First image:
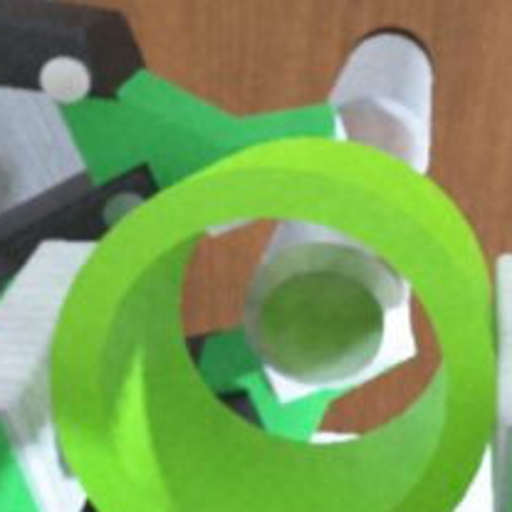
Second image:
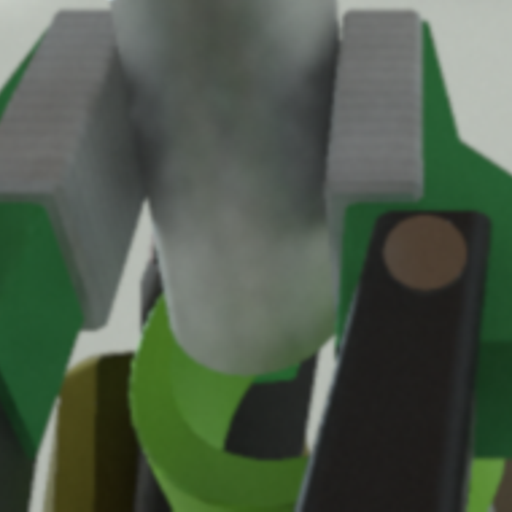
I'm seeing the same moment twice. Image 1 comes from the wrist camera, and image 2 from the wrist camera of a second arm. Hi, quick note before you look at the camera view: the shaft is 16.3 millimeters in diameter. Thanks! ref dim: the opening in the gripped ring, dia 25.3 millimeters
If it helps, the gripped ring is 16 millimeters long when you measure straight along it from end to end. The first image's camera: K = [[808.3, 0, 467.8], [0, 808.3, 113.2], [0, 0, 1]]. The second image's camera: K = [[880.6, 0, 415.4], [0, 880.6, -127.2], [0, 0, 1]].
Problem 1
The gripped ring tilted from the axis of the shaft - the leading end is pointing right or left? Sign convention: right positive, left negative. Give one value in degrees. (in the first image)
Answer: 5
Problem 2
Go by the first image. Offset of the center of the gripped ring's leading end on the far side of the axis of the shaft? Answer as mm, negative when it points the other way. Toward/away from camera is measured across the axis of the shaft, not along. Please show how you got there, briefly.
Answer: The first image: leading end at (316, 311), shaft at (322, 327)
The second image: leading end at (306, 318), shaft at (265, 305)
Let g be the gap along the axis, d the offset away from the first image's camera, and s the offset to the right in the first image
s ≈ -1.0 mm
In the first image it looks -1.3 mm out along the axis: 0.52 g + 0.85 d + 0.01 s = -1.3
In the second image it looks 3.4 mm across the axis (right is positive): -0.95 d - 0.31 s = 3.4
Solving: g = 2.8 mm, d = -3.3 mm
Final answer: -3.3
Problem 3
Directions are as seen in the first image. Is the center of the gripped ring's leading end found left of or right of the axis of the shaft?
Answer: left
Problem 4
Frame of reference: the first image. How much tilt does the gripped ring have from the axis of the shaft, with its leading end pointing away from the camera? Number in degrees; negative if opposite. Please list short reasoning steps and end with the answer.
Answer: If it were straight, the gripped ring would be seen about 30° from end-on
It's seen about 22° from end-on
Its back end leans 30 - 22 = 8° toward the camera, so its leading end points away from the camera
Final answer: 8
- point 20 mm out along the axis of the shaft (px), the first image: (284, 471)
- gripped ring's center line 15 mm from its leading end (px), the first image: (276, 381)
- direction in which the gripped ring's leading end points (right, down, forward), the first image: [0.01, -0.10, 0.99]
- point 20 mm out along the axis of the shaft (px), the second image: (283, 449)
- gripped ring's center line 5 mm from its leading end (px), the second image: (319, 355)
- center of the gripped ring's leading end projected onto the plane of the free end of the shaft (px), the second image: (303, 296)
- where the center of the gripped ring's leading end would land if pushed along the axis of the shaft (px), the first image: (320, 296)
